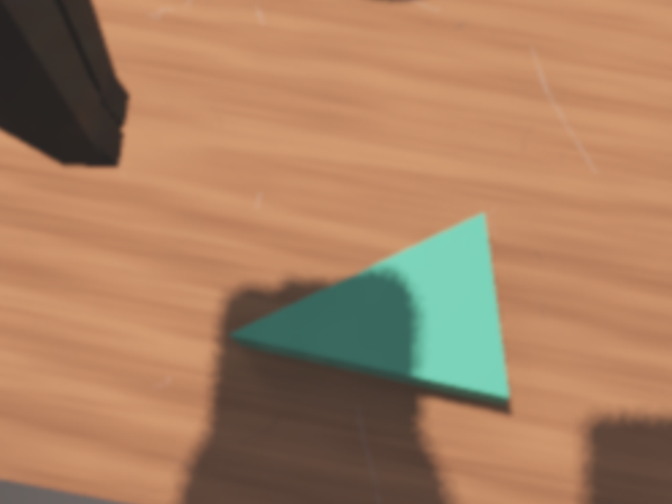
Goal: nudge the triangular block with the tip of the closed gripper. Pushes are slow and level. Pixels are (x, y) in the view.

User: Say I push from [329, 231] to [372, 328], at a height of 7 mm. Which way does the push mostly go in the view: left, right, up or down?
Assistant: down

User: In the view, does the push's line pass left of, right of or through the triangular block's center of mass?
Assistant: Left of it

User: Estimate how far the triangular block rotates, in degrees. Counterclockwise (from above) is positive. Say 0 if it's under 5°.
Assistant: 29
